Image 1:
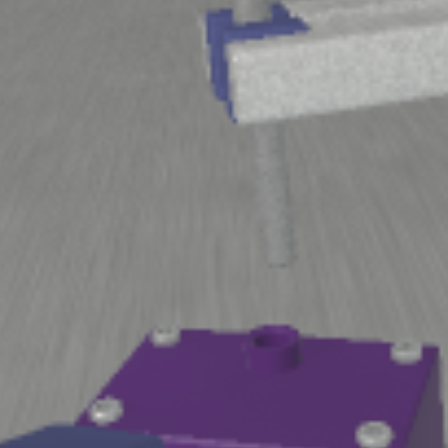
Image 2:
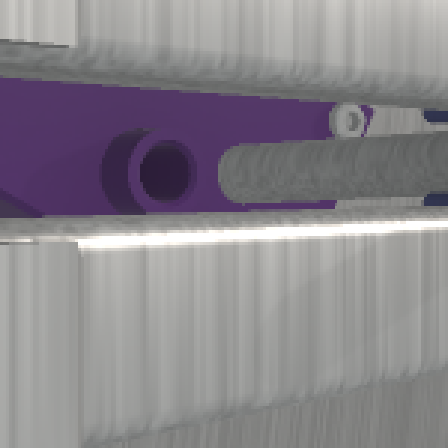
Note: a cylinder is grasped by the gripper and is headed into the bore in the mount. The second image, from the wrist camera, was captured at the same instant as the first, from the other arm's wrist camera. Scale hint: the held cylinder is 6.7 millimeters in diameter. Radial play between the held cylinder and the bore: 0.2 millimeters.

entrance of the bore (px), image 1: [271, 337]
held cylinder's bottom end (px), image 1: [280, 261]
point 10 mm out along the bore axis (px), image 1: [266, 291]
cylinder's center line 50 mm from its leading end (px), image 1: [251, 8]
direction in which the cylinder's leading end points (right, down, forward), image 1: [0.11, 0.92, 0.37]
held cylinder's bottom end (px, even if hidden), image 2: [237, 174]
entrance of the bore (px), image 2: [169, 173]
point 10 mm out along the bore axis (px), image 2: [226, 173]
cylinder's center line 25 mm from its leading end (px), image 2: [409, 165]
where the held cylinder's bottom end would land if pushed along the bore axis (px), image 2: [144, 175]
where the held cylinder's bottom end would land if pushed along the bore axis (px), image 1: [288, 334]

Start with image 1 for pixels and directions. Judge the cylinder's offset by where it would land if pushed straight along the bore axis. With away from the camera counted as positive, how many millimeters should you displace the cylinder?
-0.8 mm

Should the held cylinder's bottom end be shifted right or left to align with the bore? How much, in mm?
left, 3.3 mm

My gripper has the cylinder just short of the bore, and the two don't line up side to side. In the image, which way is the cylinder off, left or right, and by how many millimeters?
Right, 3.3 mm

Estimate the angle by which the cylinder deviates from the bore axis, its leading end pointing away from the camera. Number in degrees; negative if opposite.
2

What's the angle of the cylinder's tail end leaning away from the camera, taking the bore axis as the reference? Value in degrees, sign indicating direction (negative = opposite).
-2

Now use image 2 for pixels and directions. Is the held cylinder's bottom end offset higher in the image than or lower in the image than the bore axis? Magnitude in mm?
lower, 0.2 mm

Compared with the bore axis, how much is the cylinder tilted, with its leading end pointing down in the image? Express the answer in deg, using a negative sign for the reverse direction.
2

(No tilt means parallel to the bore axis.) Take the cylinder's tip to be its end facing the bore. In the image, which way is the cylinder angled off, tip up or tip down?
Tip down
